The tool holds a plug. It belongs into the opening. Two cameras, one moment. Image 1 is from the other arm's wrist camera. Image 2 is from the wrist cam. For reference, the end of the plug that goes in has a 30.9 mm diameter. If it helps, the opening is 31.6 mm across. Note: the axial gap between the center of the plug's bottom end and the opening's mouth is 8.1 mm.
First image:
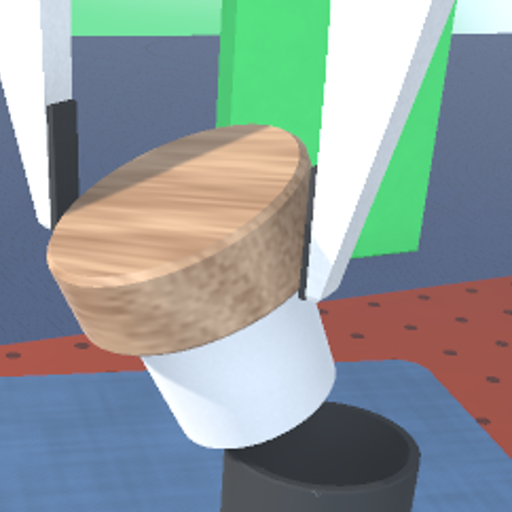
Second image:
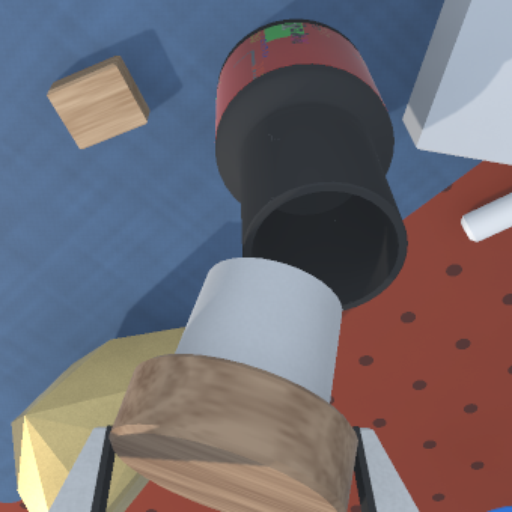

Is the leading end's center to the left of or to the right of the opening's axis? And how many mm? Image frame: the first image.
12.7 mm left

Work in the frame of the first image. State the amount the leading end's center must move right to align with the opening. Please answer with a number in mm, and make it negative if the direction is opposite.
12.7

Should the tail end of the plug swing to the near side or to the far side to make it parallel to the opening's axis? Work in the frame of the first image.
far side

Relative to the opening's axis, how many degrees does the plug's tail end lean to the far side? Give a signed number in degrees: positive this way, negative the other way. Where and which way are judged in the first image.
-12
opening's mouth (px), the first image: (323, 442)
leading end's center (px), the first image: (256, 393)
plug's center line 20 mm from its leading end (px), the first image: (215, 296)
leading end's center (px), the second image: (273, 297)
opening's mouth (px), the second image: (324, 252)
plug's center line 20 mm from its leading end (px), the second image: (248, 387)
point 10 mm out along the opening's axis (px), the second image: (330, 283)
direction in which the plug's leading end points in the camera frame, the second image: [0.29, -0.74, 0.61]
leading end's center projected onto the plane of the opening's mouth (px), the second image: (270, 272)
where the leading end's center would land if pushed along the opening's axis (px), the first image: (253, 435)

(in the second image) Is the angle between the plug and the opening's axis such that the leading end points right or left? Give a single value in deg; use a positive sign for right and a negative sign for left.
19
